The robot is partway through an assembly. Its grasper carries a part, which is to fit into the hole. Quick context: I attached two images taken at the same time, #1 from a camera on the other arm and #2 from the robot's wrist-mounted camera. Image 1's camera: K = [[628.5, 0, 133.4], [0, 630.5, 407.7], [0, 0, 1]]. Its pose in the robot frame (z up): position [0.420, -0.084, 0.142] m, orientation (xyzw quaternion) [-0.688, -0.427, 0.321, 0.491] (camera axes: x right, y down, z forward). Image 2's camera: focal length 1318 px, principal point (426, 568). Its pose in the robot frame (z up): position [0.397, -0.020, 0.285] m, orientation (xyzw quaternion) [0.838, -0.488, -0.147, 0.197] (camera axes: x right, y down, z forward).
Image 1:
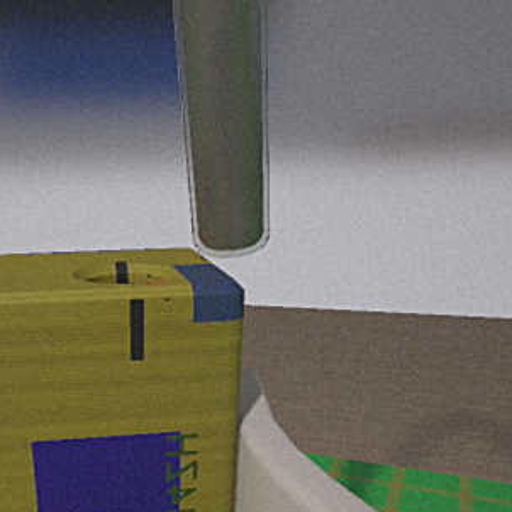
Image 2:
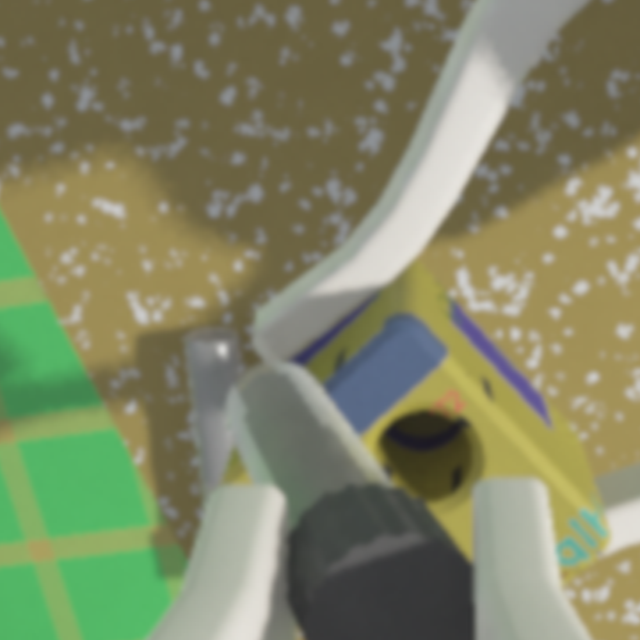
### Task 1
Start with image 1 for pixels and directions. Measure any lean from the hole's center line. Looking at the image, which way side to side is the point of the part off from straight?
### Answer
Right
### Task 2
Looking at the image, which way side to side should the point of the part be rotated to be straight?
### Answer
Left
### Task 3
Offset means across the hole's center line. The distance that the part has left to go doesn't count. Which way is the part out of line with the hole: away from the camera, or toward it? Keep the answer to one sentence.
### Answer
It is out of line away from the camera.
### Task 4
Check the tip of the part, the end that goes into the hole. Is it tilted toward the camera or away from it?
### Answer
Away from it
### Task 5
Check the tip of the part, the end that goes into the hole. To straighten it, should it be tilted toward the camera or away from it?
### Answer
Toward the camera
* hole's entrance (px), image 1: (125, 272)
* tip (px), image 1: (231, 244)
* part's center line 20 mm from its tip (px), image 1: (224, 109)
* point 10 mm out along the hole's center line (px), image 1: (124, 201)
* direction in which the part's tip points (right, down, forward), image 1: [0.14, 0.80, 0.58]
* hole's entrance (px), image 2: (423, 461)
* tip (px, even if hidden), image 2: (274, 408)
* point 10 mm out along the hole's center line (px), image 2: (424, 491)
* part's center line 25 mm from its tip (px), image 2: (312, 474)
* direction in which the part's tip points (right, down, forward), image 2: [-0.26, -0.38, 0.89]
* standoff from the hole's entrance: 2 mm
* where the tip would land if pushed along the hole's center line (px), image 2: (276, 402)
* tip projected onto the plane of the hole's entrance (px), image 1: (230, 259)
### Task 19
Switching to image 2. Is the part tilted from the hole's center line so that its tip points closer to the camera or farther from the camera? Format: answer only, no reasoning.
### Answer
farther
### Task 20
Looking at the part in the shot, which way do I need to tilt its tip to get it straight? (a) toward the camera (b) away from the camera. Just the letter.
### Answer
a
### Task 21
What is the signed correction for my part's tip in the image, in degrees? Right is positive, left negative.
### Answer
14.1°
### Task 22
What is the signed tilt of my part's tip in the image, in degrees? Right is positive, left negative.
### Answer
-14.1°
